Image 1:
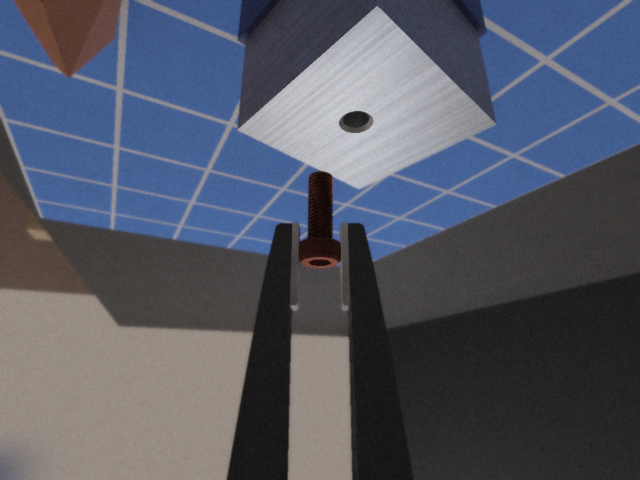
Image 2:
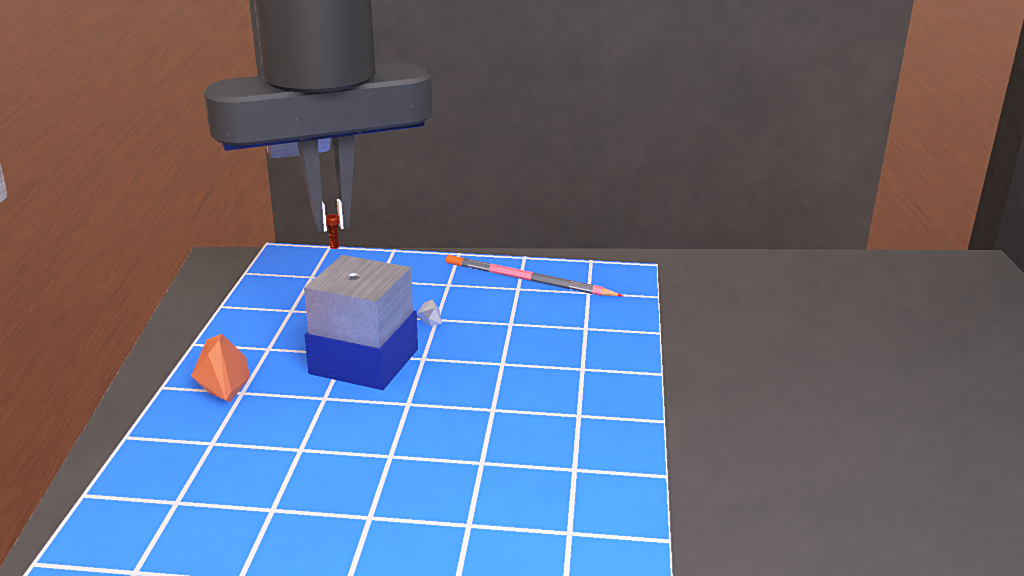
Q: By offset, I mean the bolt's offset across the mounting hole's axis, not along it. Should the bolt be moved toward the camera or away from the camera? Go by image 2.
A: toward the camera

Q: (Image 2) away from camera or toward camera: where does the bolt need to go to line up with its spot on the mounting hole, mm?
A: toward camera, 3.4 mm

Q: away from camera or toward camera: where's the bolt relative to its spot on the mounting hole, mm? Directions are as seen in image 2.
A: away from camera, 3.4 mm

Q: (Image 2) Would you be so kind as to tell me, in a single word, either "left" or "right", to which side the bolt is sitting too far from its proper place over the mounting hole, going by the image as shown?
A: left
